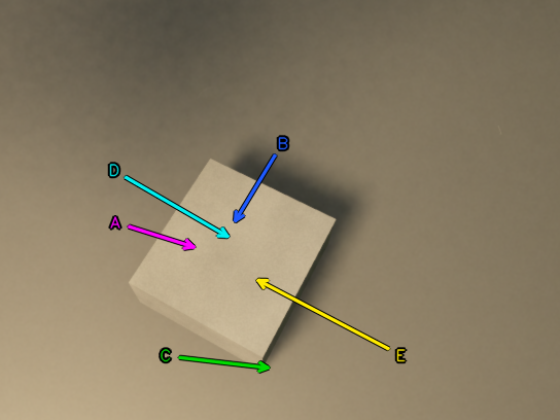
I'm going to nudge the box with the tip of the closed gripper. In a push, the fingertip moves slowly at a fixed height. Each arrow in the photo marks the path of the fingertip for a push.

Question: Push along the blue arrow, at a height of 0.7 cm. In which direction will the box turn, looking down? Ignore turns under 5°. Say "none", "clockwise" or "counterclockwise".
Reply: counterclockwise
